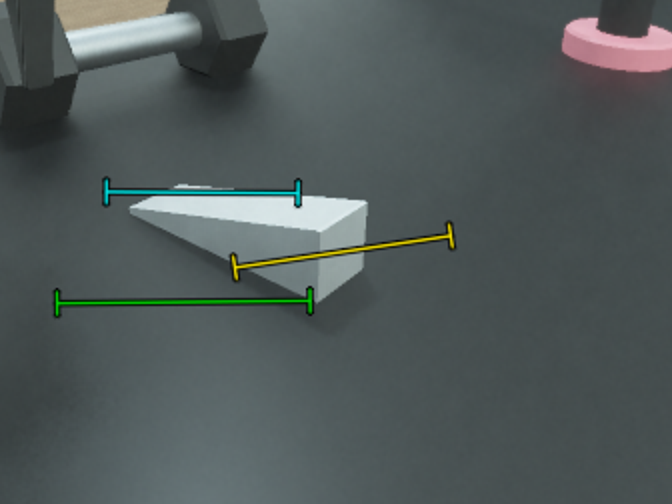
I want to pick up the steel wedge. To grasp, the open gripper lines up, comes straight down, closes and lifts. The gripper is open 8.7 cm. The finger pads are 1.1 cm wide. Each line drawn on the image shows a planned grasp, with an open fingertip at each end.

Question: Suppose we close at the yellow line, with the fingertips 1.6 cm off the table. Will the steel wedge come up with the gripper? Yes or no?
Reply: No
